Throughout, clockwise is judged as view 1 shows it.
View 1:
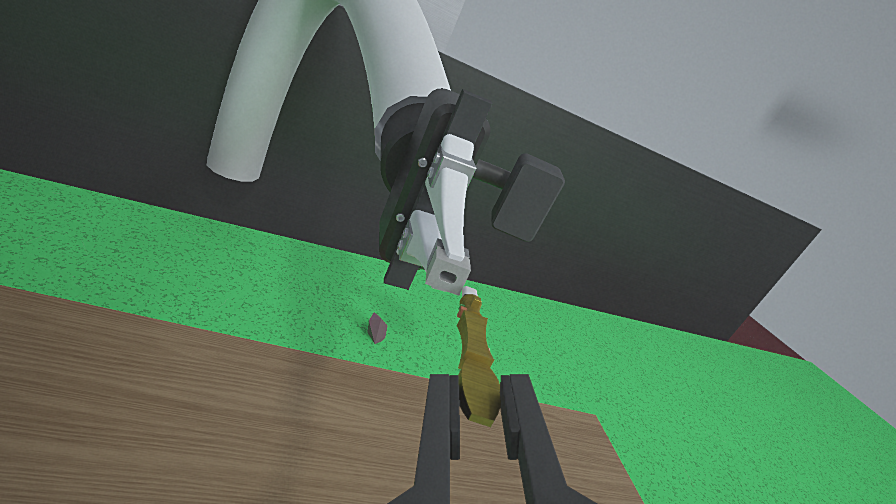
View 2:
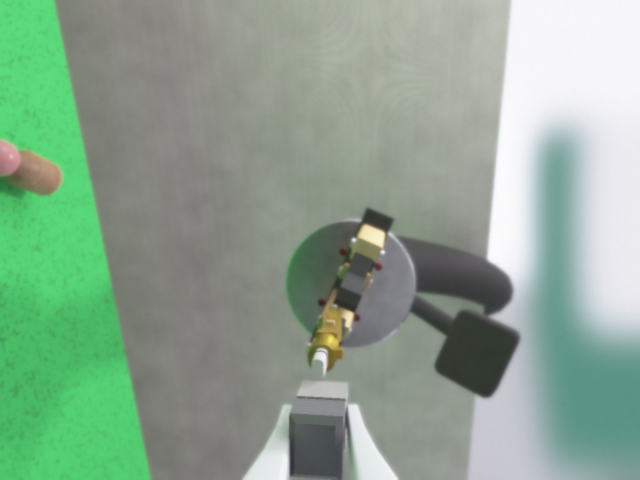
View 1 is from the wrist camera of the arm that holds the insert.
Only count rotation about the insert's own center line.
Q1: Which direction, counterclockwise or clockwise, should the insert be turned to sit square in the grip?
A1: Counterclockwise
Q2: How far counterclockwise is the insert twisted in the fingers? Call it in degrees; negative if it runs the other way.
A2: -22
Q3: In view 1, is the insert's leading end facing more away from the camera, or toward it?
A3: Away
